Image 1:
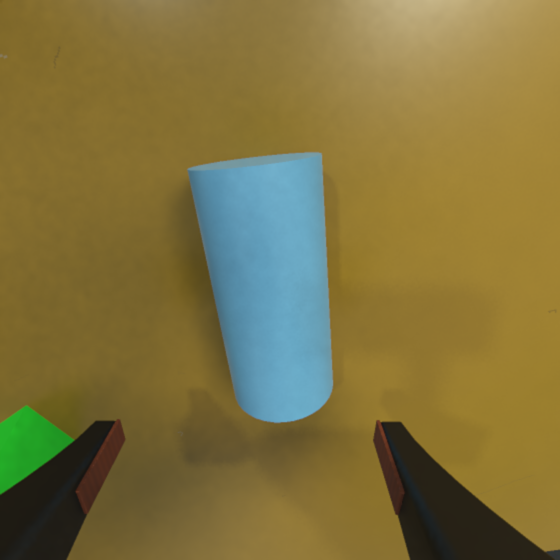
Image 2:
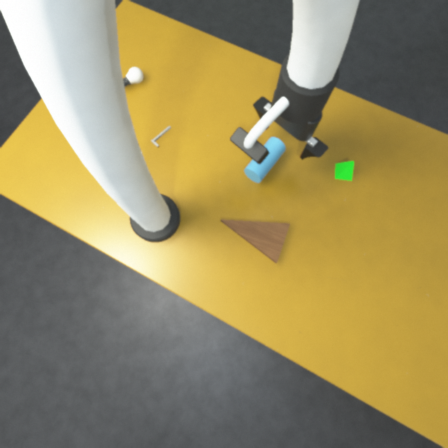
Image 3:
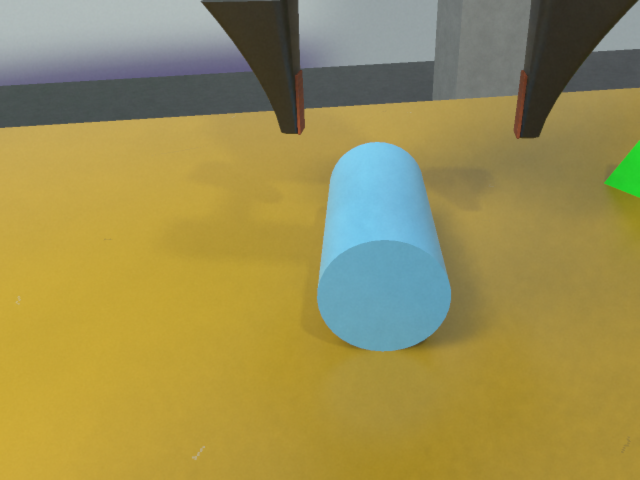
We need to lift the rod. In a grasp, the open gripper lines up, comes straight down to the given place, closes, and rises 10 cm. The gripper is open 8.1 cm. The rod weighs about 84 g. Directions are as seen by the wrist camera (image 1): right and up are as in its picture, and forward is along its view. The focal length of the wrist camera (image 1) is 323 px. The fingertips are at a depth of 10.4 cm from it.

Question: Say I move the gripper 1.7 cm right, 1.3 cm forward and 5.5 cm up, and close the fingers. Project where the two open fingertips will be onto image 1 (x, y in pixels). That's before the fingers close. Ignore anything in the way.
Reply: (186, 262) and (410, 262)

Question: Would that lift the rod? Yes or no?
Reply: Yes

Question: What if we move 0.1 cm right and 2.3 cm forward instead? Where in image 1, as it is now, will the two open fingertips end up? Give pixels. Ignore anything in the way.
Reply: (155, 401) and (360, 402)
